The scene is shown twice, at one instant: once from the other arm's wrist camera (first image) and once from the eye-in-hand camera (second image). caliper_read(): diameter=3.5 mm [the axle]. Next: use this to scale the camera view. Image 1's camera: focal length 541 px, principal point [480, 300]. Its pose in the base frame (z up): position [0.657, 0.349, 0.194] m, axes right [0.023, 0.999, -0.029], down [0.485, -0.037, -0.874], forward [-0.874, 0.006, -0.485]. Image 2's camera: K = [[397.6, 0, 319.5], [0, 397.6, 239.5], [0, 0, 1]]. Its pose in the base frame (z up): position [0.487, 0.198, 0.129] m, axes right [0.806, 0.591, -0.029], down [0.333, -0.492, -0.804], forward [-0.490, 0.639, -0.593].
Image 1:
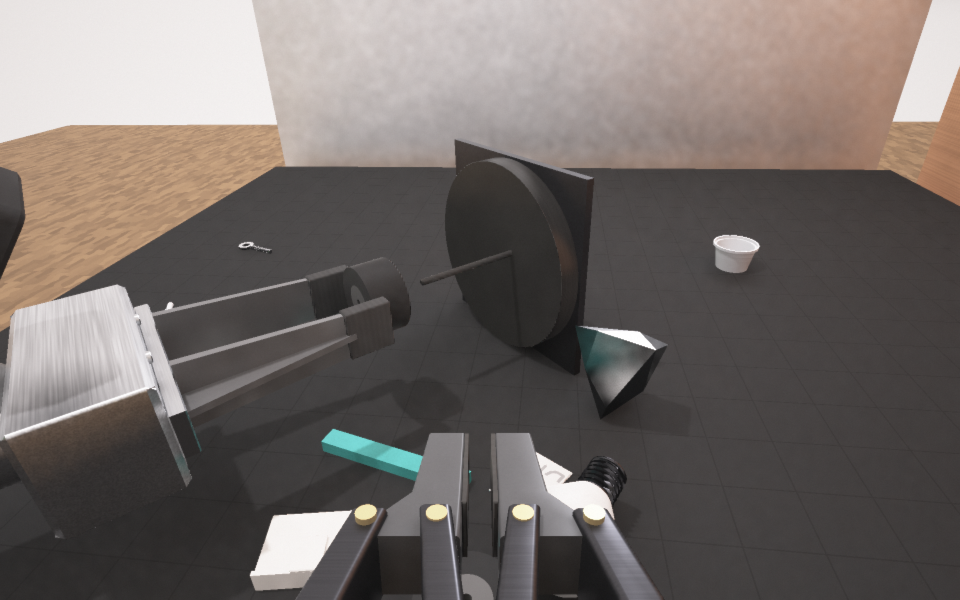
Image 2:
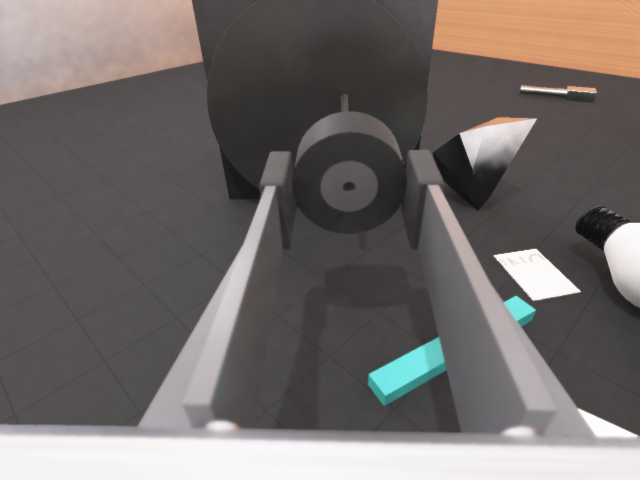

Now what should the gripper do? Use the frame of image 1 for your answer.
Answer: It's lined up and straight, so push it straight on.
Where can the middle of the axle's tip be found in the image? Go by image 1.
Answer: [421, 282]
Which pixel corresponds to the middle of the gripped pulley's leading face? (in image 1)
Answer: [393, 291]
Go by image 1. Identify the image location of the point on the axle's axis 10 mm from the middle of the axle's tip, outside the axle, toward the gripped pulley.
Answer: [404, 288]
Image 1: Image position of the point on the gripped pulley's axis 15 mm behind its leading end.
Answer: [366, 300]
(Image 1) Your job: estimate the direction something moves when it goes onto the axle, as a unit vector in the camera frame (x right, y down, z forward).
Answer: [0.81, -0.30, 0.50]
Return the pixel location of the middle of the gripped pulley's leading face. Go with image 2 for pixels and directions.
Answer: [347, 161]
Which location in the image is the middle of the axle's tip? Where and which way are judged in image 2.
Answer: [347, 143]
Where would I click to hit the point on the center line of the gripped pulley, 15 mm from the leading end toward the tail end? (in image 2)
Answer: [348, 181]
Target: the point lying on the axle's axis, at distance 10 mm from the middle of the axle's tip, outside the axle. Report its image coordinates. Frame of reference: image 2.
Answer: [347, 154]
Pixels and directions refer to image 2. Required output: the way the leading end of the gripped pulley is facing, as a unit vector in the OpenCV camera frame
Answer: [0.04, -0.59, 0.80]
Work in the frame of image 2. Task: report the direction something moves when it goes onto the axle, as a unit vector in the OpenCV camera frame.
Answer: [0.04, -0.59, 0.80]
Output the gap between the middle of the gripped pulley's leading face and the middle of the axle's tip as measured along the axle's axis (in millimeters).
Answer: 15.9 mm
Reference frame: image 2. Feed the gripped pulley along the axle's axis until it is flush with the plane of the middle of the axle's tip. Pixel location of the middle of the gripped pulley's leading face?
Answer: [347, 143]
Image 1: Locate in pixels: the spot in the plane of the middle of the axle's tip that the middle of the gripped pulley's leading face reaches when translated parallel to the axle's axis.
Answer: [421, 282]
